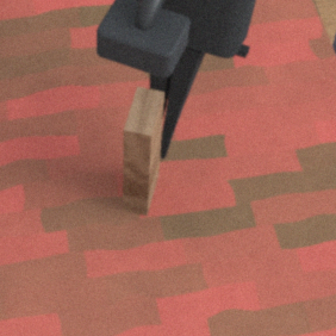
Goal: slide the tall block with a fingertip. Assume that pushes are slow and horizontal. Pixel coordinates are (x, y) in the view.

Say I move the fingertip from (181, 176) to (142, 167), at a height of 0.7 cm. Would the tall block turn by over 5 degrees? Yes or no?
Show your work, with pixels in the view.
In the view, it goes mostly left.
The center of mass is at (142, 154). Projected to the push's height, it's at (141, 188).
The push's line passes above the center of mass.
Pushing left, above the center of mass, turns it counterclockwise.
Answer: Yes
